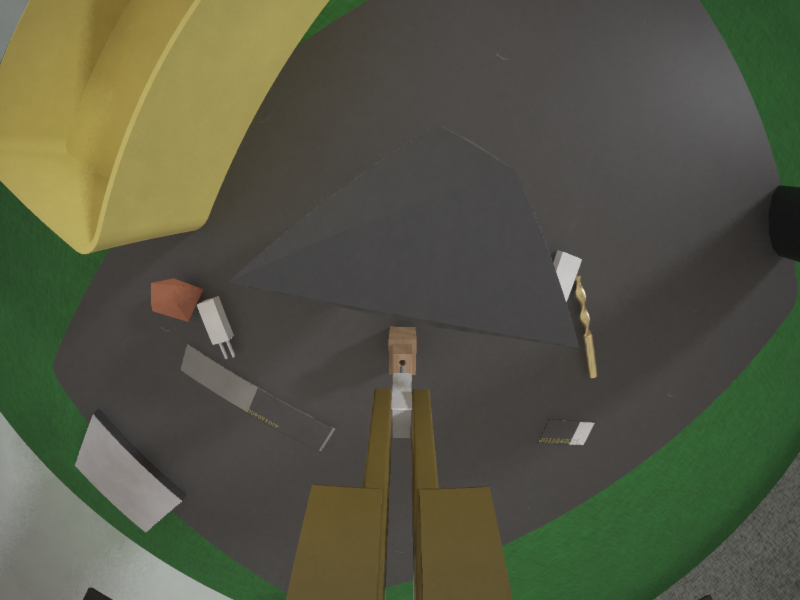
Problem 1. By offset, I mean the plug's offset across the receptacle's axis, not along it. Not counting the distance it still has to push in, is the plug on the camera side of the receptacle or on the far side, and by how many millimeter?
On the camera side, 2.7 mm.
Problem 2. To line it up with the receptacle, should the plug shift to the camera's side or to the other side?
the other side
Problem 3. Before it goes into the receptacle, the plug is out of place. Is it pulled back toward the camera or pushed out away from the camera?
Pulled back
